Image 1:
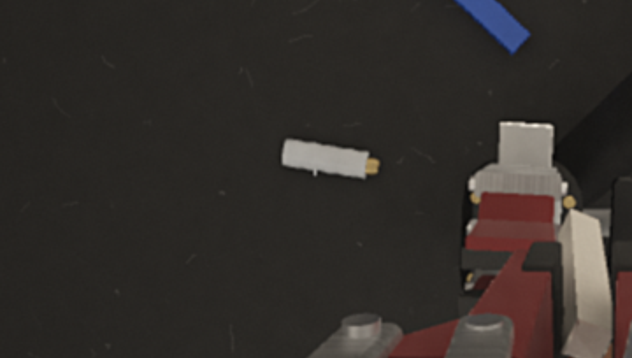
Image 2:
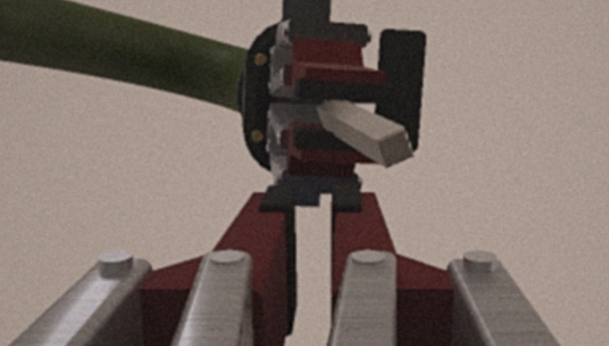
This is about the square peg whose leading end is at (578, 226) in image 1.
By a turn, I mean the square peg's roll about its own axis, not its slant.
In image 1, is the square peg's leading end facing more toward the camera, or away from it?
Away
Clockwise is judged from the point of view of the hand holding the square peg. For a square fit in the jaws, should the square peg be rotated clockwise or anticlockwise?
Anticlockwise
